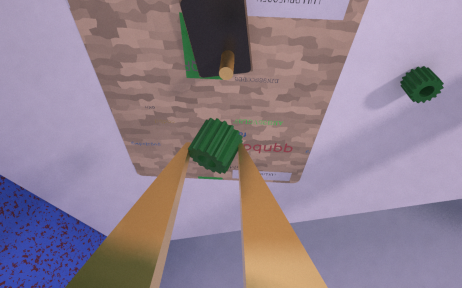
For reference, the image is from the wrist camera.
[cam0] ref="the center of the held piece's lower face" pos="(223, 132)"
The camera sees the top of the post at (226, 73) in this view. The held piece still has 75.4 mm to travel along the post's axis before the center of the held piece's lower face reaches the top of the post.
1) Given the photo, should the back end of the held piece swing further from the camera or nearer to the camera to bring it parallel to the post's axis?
nearer
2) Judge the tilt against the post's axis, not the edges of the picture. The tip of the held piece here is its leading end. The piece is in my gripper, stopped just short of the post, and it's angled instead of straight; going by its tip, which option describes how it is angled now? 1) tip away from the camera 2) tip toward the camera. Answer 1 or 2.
2
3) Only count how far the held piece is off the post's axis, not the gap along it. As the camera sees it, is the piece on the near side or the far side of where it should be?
the near side
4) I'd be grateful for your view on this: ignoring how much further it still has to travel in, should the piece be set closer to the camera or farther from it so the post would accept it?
farther
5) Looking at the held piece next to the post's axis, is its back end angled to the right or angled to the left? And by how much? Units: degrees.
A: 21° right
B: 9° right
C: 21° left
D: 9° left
C
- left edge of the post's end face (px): (219, 72)
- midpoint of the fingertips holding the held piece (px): (214, 146)
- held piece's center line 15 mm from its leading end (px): (213, 150)
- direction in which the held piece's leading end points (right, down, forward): [0.43, -0.80, 0.43]
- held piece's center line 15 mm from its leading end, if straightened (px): (222, 148)
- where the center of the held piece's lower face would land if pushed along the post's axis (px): (228, 72)
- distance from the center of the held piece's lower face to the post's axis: 3 mm
